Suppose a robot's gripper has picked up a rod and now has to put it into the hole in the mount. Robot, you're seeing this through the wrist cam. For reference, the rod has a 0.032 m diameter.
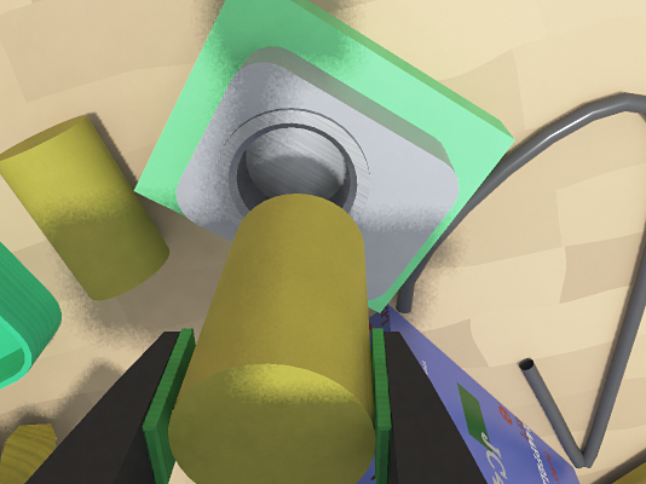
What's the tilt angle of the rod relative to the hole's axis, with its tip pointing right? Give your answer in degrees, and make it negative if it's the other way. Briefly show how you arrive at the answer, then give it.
Tip at (299, 252)
50 mm back along its center line: (276, 412)
If it were straight, that would be at (276, 412)
The difference has a component of 0.6 px right
At about 6.1 px/mm, that's 0.6 / 6.1 = 0.1 mm
Its tail end leans asin(0.1 / 50) = 0° that way
Final answer: 0
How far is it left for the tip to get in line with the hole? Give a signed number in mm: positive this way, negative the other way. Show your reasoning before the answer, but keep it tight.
Tip at (299, 252), hole at (292, 184)
Gap along the axis ≈ 29.6 mm
Pushed straight in, it lands at (307, 199)
Its miss has a component of 16.6 px right
Scale that way ≈ 3.47 px/mm
Offset = 16.6 / 3.47 = 4.8 mm
Final answer: 4.8
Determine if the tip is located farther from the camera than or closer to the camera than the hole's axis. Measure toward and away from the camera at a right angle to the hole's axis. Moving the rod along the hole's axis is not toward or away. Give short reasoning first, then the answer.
Tip at (299, 252), hole at (292, 184)
Gap along the axis ≈ 29.6 mm
Pushed straight in, it lands at (307, 199)
Its miss has a component of 11.9 px farther from the camera
Scale that way ≈ 3.11 px/mm
Offset = 11.9 / 3.11 = 3.8 mm
Final answer: Farther
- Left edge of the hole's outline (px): (235, 174)
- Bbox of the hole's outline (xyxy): [235, 130, 349, 234]
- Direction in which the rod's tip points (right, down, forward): [0.00, -0.44, 0.90]
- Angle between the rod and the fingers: 0°
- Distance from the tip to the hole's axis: 6.1 mm
